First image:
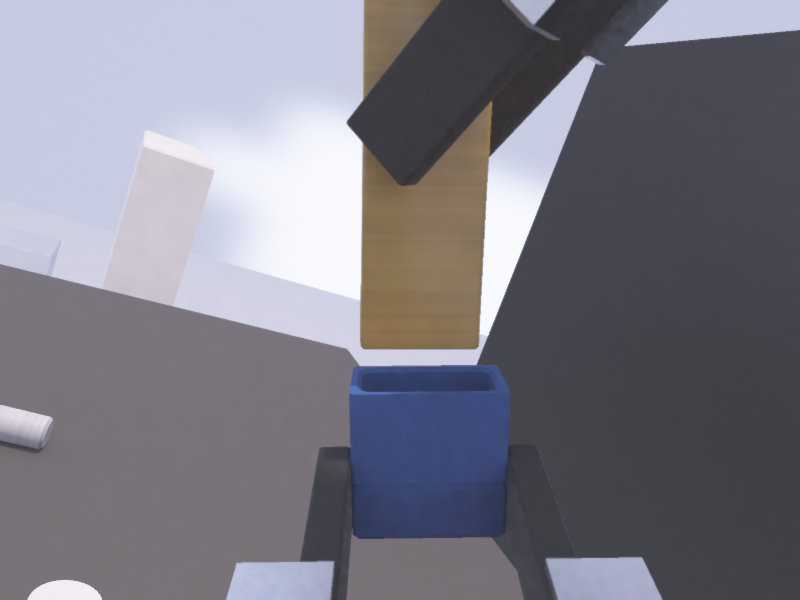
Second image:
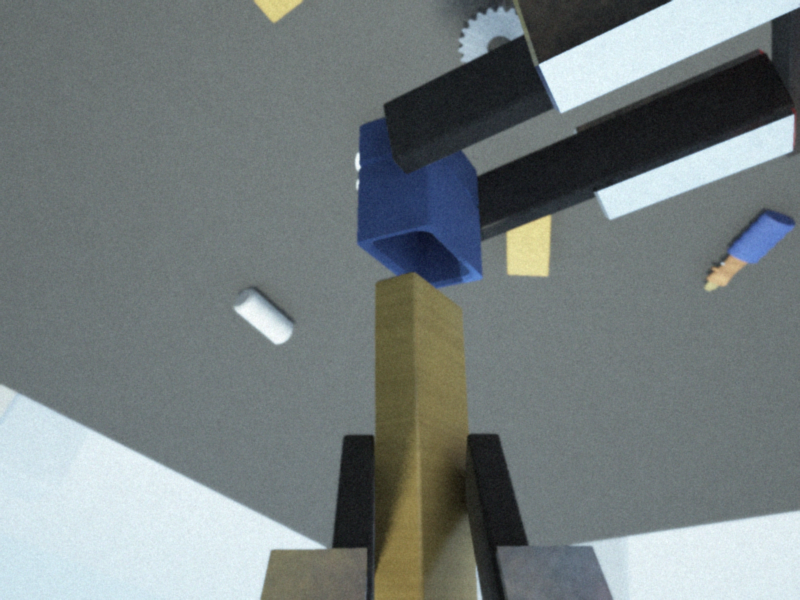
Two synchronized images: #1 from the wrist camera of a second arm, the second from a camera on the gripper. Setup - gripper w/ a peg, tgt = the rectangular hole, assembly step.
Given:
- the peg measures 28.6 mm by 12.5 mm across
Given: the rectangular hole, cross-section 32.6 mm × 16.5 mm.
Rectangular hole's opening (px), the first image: x=427, y=378
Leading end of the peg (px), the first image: x=418, y=342
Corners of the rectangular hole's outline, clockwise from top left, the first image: x=362, y=369, x=488, y=367, x=498, y=389, x=359, y=390
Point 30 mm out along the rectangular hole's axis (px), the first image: x=427, y=258
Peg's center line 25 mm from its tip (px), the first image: x=421, y=242
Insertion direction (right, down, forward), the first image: [0.01, 0.98, 0.21]
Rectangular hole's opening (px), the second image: x=423, y=261
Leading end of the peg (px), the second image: x=420, y=295
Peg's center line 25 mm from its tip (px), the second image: x=422, y=382
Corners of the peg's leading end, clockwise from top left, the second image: x=376, y=281, x=413, y=271, x=460, y=307, x=426, y=315
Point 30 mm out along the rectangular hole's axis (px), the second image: x=425, y=366
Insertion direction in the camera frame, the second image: [-0.01, -0.93, 0.38]
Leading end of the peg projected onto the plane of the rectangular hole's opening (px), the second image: x=419, y=266
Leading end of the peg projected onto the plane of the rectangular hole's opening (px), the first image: x=418, y=376
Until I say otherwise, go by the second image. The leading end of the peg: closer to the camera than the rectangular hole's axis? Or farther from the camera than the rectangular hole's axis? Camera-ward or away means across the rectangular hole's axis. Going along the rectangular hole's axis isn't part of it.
Farther
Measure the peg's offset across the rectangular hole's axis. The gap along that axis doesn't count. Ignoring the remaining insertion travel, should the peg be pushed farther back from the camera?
No.
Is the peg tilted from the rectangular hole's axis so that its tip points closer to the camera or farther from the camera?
Farther
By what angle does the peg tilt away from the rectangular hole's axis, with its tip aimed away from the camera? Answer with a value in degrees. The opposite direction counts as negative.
2.1
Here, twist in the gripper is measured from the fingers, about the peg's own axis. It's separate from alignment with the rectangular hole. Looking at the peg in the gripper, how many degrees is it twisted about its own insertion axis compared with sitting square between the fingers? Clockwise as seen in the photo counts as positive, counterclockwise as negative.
-31.9°
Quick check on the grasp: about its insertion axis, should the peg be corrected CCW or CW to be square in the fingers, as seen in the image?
CW
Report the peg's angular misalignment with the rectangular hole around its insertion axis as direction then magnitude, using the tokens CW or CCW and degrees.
CCW 3.7
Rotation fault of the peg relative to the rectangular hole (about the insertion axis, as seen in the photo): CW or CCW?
CCW
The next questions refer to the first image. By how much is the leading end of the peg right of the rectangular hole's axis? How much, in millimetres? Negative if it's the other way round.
-2.4
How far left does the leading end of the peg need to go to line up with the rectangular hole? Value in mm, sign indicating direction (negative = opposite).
-2.4
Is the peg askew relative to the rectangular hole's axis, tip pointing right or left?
Left
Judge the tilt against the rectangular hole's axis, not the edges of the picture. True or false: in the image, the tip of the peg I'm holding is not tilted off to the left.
False
